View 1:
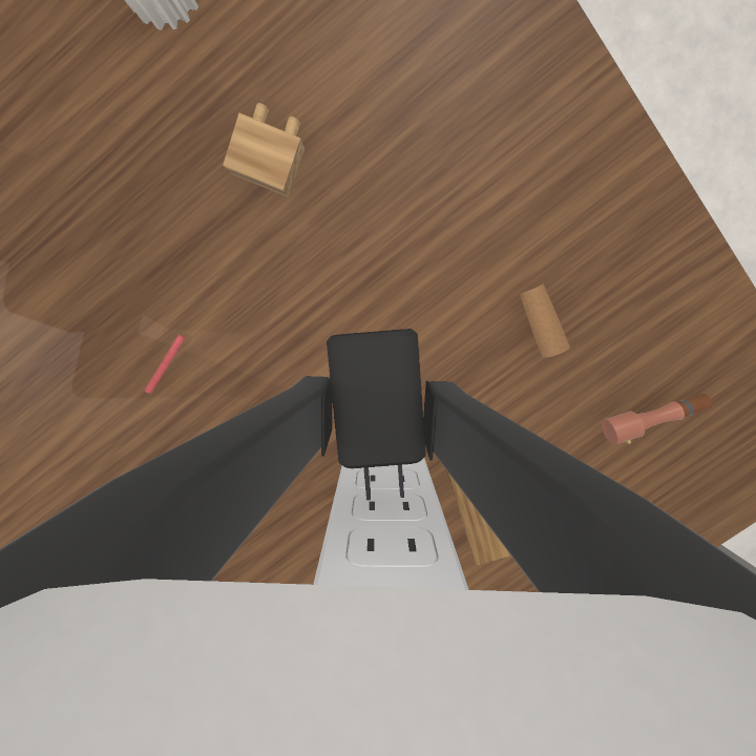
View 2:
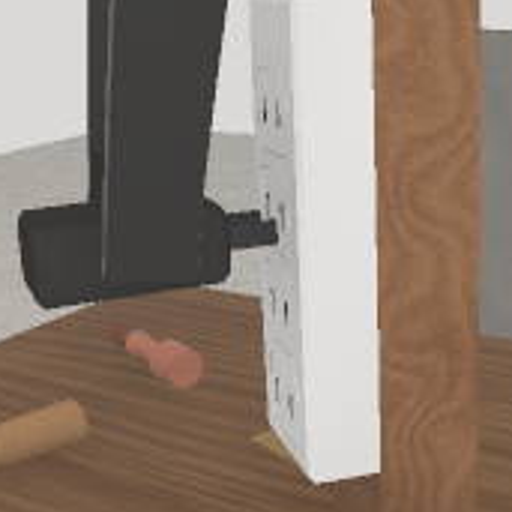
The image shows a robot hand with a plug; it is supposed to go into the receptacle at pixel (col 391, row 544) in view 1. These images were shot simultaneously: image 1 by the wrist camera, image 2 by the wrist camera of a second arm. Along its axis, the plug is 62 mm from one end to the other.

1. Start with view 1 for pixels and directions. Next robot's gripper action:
Tilt the plug's back end 5° right, pivoting on its tip. Shift the plug 2.3 mm right and 29.3 mm closer to the camera. Then push it straight in.
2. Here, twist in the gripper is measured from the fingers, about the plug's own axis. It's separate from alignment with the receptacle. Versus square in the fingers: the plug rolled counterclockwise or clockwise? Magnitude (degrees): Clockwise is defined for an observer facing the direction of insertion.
0°
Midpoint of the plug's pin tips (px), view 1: (385, 495)
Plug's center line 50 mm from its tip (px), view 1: (374, 366)
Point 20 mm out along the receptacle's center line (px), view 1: (392, 483)
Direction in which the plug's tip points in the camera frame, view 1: [0.08, 0.99, 0.15]
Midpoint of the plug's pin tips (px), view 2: (268, 226)
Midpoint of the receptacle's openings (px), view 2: (271, 111)
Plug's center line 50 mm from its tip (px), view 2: (76, 252)
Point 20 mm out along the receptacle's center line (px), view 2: (193, 117)
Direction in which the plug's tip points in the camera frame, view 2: [0.90, -0.16, 0.40]
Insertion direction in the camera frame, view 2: [0.94, -0.13, 0.32]
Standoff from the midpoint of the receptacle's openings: 2.3 mm
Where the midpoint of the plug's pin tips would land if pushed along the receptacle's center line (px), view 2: (277, 225)
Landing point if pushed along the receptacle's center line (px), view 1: (385, 501)
